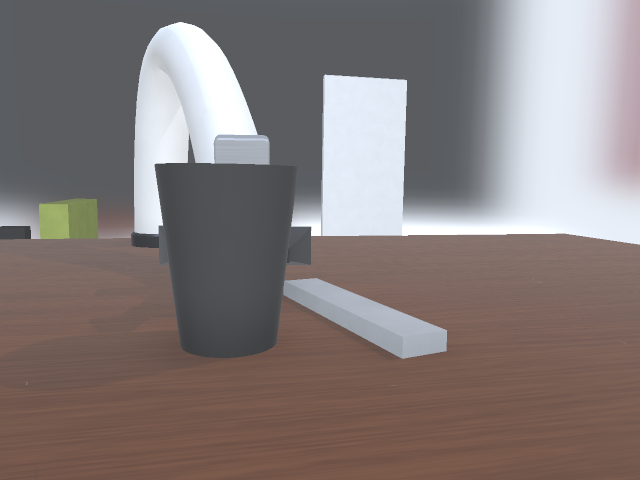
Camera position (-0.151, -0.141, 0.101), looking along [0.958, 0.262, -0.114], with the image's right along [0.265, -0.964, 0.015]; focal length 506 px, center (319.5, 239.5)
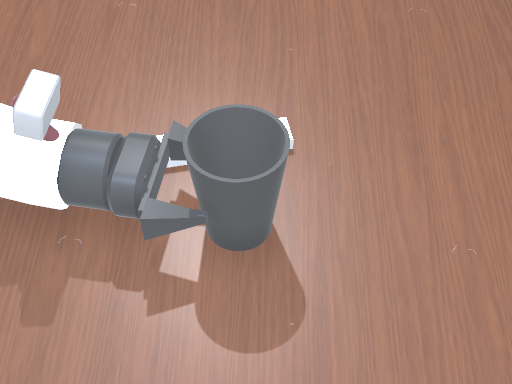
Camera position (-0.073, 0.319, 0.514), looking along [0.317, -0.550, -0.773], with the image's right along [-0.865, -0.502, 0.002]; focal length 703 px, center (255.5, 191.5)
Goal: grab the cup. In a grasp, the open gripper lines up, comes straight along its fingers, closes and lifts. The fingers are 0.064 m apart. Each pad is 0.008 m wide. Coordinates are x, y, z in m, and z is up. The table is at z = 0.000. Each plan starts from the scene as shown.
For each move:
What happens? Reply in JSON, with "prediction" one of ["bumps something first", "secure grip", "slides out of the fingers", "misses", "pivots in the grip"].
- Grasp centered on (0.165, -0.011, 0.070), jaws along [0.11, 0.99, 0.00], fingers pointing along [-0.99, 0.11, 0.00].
{"prediction": "slides out of the fingers"}
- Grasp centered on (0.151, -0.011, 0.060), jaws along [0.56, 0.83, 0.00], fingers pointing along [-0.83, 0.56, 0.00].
{"prediction": "bumps something first"}
